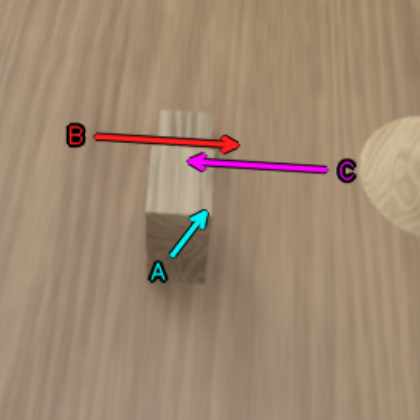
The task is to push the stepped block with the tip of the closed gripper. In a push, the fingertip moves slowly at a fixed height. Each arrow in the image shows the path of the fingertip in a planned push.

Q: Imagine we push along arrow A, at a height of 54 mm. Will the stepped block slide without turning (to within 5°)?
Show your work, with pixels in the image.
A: The push goes from [172, 255] to [204, 213].
In the image, it goes mostly up.
The center of mass is at [180, 199]. Projected to the push's height, it's at [182, 162].
The push's line passes right of the center of mass.
Pushing up, right of the center of mass, turns it counterclockwise.
Answer: No.
